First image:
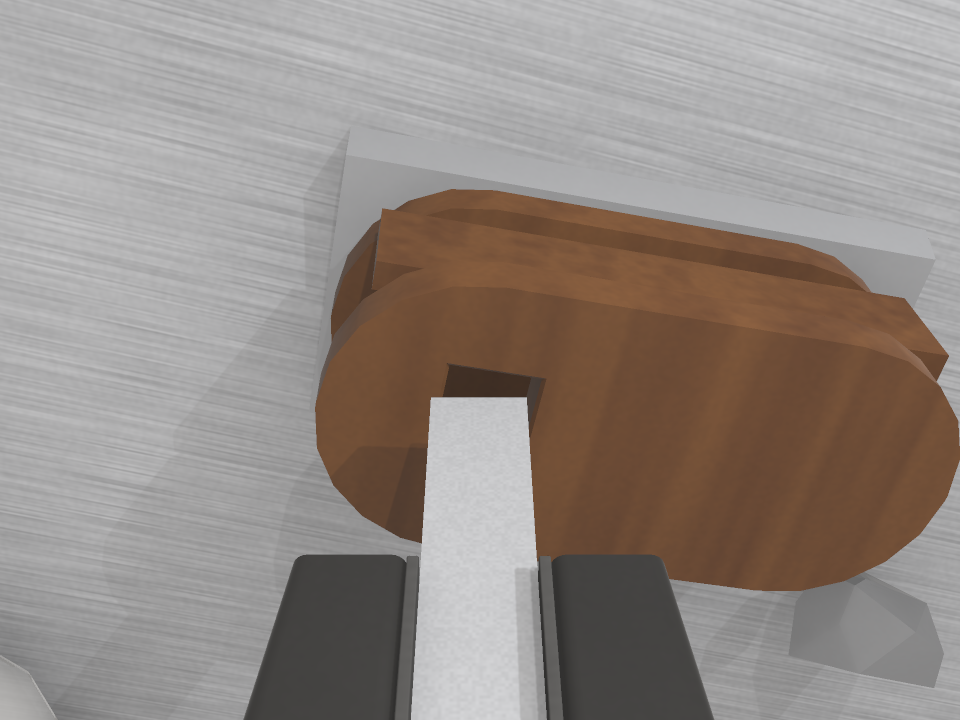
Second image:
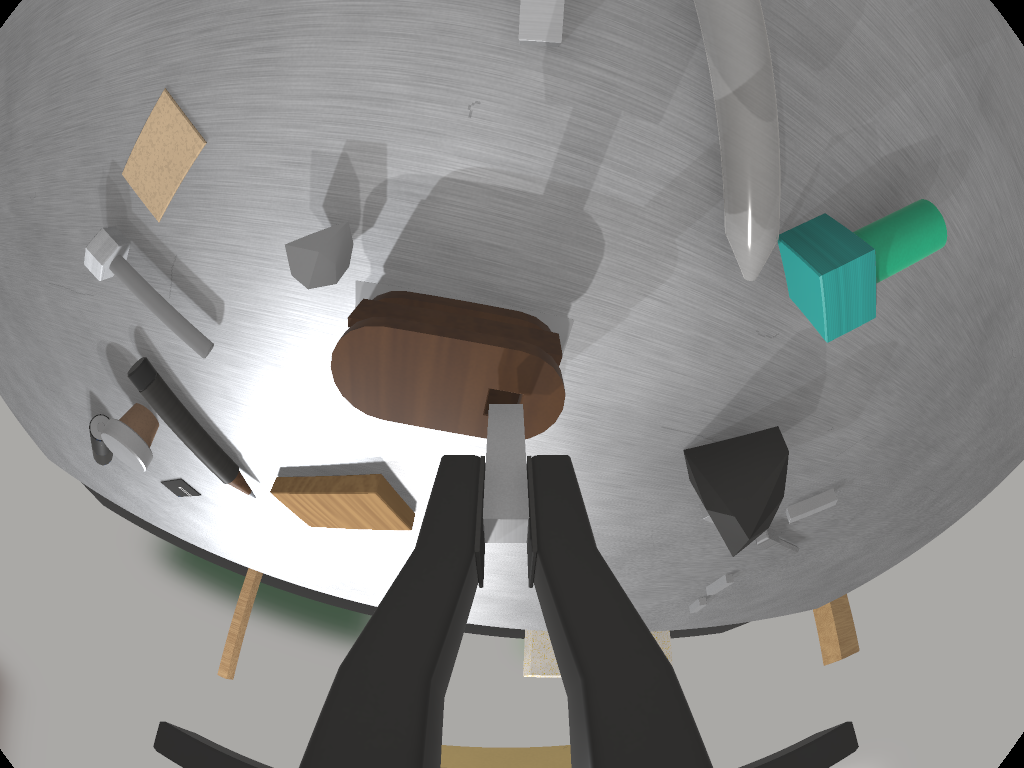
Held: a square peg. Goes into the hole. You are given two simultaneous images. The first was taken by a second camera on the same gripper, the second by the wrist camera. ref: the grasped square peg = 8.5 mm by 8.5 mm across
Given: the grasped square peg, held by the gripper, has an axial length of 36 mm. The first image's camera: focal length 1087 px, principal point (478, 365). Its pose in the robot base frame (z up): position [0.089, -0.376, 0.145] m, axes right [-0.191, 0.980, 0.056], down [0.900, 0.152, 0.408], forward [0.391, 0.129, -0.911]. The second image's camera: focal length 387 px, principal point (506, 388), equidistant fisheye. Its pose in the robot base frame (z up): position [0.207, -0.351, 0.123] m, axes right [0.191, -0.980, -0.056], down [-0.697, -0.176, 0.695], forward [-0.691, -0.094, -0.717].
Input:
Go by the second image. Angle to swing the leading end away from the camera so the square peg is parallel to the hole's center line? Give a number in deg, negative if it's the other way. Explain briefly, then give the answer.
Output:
If it were straight, the square peg would be seen about 41° from end-on
It's seen about 38° from end-on
Its tail end leans 41 - 38 = 3° towards the camera, so its leading end points away from the camera
=> -3

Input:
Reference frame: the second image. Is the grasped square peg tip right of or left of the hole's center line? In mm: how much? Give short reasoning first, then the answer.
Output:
Leading end at (506, 416), hole at (503, 405)
Gap along the axis ≈ 4.2 mm
Pushed straight in, it lands at (506, 406)
Its miss has a component of 3.3 px right
Scale that way ≈ 3.75 px/mm
Offset = 3.3 / 3.75 = 0.9 mm
=> 0.9 mm right

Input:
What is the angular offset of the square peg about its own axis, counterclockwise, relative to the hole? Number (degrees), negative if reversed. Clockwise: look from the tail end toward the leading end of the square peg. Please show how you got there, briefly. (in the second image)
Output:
Across its leading end, its midline runs from (489, 416) to (522, 416)
Matched to the hole, that would run from (489, 414) to (522, 419)
So it's rolled about 11° counterclockwise
=> 11

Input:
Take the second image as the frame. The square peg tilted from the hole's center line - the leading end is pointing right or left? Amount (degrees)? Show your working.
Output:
Leading end at (506, 416)
30 mm back along its center line: (506, 508)
If it were straight, that would be at (501, 512)
The difference has a component of 4.3 px right
At about 4.96 px/mm, that's 4.3 / 4.96 = 0.9 mm
Its tail end leans asin(0.9 / 30) = 2° that way, so its leading end points left
=> 2° left

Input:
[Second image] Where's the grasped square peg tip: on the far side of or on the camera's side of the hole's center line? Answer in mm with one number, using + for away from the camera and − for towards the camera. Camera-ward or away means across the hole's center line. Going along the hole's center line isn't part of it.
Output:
0.4
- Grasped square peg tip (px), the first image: (478, 434)
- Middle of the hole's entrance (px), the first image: (486, 412)
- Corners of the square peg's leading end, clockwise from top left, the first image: (430, 396), (526, 396), (524, 470), (433, 470)
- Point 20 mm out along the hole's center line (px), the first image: (495, 554)
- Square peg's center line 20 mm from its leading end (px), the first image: (478, 595)
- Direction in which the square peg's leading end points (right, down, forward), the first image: [0.00, -0.56, 0.83]
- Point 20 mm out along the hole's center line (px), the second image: (500, 460)
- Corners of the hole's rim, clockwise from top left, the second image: (489, 389), (522, 395), (515, 419), (484, 414)
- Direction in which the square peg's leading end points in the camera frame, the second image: [0.00, -0.56, 0.83]
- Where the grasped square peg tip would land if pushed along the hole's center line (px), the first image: (477, 408)
